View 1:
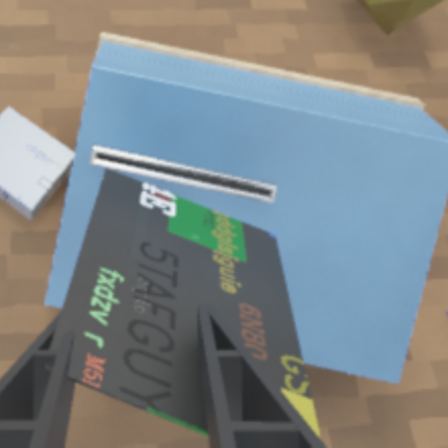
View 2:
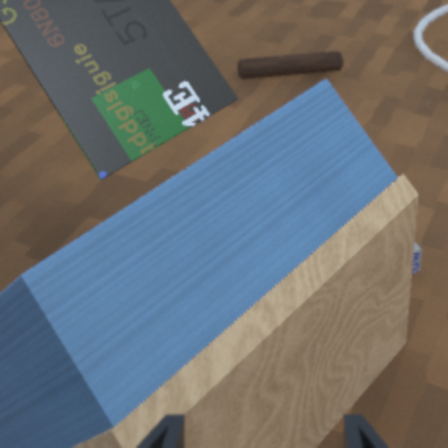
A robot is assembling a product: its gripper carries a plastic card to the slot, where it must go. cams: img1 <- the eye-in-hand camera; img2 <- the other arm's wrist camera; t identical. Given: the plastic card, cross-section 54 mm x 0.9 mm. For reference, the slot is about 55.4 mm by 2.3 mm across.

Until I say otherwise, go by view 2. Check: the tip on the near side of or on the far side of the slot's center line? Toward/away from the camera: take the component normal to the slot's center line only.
Far side
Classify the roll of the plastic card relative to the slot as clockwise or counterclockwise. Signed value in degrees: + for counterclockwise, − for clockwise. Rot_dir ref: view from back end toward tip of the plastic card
-9
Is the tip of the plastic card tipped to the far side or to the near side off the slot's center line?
Near side
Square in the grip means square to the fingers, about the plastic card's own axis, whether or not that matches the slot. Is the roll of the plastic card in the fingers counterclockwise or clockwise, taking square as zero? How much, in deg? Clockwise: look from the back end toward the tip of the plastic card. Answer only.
21° clockwise
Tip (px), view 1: [189, 201]
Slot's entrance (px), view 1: [182, 175]
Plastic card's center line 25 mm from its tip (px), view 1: [188, 245]
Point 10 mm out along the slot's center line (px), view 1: [183, 189]
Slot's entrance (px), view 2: [203, 157]
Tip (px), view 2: [173, 137]
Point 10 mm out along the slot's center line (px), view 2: [185, 129]
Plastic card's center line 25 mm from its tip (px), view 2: [129, 70]
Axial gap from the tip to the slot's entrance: 10.2 mm
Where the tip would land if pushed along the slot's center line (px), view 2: [192, 165]
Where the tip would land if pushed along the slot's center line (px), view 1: [188, 187]
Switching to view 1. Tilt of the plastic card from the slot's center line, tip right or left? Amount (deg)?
2° right
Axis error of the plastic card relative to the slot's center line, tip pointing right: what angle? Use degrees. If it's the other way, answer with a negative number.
2
